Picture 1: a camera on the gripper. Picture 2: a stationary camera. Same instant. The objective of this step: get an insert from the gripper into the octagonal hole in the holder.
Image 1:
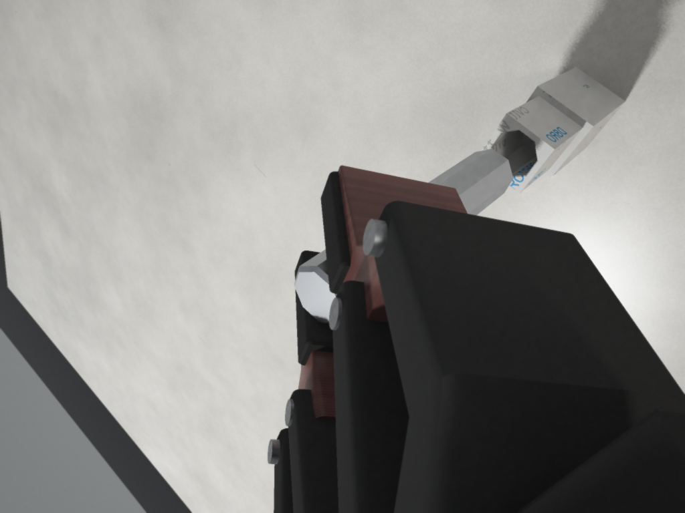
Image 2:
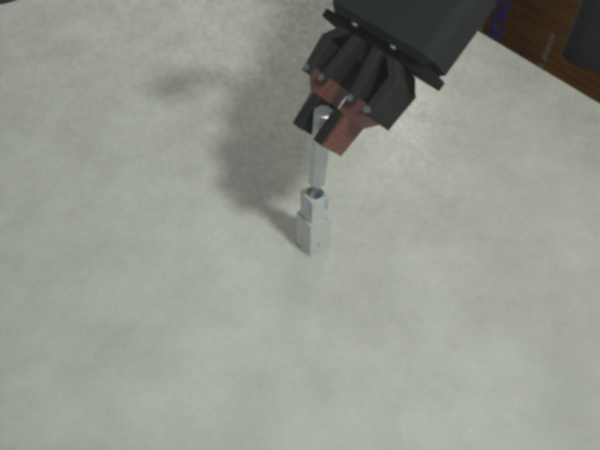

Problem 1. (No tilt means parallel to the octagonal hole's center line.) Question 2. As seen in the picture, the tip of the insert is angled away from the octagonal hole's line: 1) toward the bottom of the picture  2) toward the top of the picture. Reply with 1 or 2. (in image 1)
2
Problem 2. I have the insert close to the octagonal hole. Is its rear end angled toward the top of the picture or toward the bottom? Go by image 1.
Bottom
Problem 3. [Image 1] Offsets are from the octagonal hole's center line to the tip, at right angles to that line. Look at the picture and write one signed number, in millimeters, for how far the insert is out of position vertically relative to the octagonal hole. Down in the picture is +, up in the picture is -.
+1.4 mm
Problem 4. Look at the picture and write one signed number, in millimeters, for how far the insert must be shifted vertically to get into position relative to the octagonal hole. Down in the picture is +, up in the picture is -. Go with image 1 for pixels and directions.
-1.4 mm
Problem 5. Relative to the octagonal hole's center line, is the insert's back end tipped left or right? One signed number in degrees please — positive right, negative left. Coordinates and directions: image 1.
-2
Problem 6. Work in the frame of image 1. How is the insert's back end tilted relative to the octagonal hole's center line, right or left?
Left
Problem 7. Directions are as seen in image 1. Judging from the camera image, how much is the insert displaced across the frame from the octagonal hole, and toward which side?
0.7 mm toward the left
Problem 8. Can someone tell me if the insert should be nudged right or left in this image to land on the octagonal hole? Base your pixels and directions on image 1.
It should be nudged right.
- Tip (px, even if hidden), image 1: [491, 171]
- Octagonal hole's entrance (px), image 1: [513, 154]
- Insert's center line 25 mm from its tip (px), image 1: [438, 209]
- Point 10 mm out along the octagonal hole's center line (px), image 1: [497, 164]
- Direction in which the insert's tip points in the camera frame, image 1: [0.64, -0.44, 0.63]
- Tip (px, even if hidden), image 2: [316, 182]
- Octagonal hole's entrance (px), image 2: [315, 192]
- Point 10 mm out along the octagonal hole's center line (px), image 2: [315, 182]
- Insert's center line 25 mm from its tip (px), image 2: [319, 157]
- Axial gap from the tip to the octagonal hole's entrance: 12.0 mm
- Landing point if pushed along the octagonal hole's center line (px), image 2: [316, 194]
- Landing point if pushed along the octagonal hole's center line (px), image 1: [510, 158]
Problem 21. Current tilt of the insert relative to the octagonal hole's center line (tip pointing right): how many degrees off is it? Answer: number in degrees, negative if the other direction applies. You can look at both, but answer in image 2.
-2
